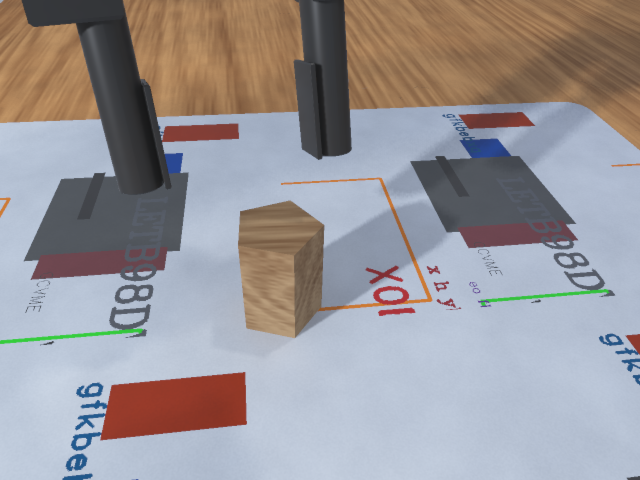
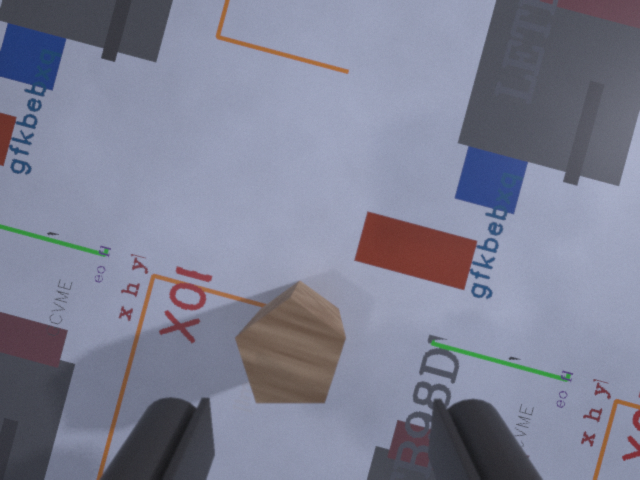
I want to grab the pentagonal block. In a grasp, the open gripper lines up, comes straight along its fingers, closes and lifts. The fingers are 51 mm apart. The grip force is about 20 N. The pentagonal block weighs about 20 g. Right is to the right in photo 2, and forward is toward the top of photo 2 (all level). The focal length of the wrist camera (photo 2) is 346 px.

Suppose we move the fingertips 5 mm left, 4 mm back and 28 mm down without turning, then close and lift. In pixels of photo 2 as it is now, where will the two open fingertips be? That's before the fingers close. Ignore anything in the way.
(225, 389) and (387, 390)

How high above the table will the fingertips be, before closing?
39 mm

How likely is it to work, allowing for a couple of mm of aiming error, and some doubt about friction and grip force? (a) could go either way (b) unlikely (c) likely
c

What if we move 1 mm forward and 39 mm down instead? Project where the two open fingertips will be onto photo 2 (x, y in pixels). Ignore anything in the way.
(248, 362) and (394, 363)

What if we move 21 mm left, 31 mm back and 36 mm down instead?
(184, 460) and (333, 461)
